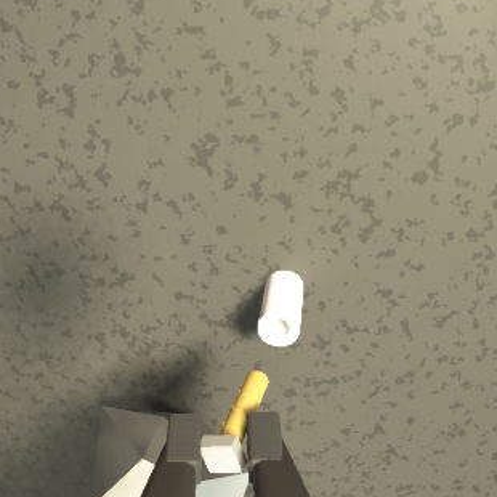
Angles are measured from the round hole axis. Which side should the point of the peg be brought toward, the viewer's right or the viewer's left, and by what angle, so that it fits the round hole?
The viewer's left, 10°
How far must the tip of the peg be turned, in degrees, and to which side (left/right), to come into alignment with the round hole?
10 degrees, left
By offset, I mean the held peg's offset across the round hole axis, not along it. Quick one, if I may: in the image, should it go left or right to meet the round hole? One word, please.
right
